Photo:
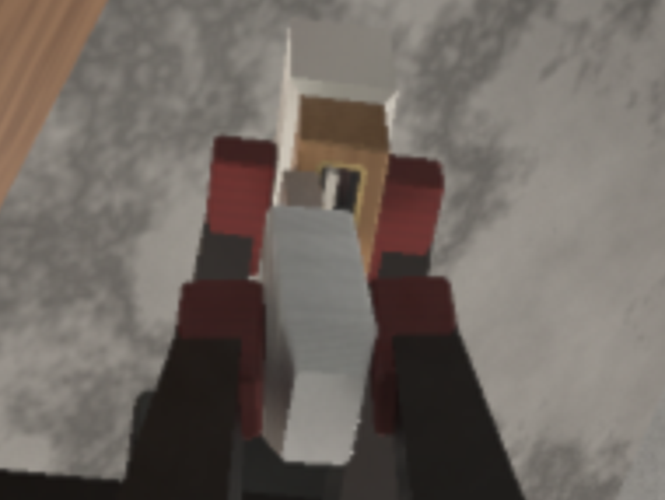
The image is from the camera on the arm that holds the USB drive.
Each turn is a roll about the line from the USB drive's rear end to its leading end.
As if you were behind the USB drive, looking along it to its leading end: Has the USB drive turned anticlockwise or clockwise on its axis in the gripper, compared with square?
Clockwise
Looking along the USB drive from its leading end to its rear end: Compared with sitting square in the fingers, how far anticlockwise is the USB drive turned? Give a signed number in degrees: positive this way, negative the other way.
9
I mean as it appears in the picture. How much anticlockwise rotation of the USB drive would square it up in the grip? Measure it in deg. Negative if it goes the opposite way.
9
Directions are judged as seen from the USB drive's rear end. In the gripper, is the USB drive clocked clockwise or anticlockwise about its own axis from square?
Clockwise
